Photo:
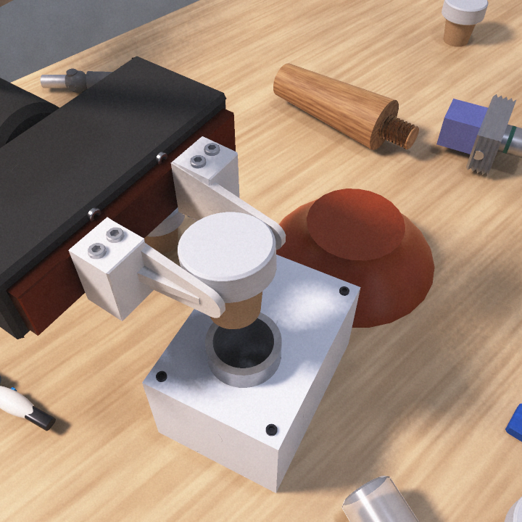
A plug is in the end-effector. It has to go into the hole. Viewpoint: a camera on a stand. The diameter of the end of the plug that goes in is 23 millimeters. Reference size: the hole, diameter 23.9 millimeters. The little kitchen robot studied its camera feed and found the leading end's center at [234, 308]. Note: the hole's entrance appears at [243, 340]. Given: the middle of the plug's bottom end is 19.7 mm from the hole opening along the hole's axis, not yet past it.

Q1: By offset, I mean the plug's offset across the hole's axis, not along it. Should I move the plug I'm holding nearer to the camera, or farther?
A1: I should move it nearer.
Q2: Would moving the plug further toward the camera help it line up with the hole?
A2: Yes
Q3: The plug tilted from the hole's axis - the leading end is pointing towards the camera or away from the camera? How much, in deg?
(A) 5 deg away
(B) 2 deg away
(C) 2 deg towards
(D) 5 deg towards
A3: D
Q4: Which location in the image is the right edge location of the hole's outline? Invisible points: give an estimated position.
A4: [273, 339]
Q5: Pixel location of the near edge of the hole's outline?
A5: [245, 368]
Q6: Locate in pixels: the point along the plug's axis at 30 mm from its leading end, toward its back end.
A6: [227, 250]
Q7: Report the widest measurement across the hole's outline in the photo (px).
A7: 61 px
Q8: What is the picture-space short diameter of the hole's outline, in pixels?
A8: 52 px
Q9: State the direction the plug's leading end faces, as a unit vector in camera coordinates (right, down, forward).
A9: [0.05, 0.70, 0.72]
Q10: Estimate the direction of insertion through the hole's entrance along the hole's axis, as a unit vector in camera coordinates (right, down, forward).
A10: [0.00, 0.63, 0.78]
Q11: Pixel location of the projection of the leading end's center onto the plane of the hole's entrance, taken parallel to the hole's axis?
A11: [236, 336]
